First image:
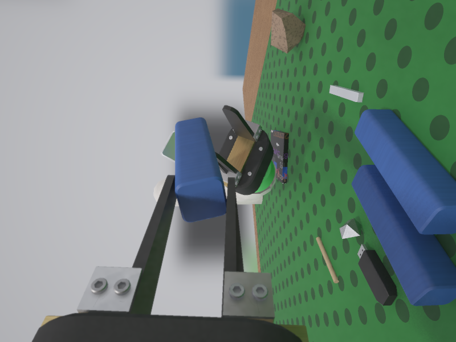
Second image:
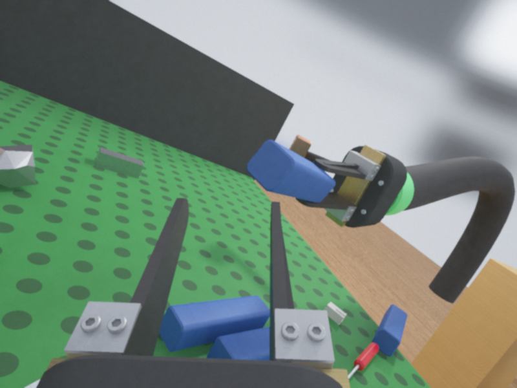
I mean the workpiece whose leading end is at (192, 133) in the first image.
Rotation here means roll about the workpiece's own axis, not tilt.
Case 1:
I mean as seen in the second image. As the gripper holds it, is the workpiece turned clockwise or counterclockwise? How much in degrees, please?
clockwise, 10.4 degrees
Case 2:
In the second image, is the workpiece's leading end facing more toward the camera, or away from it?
toward
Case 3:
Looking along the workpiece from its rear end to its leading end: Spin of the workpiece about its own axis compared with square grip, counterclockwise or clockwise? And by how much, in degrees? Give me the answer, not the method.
counterclockwise, 10.4 degrees
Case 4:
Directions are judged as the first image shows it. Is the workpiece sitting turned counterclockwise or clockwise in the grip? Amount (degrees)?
counterclockwise, 10.4 degrees
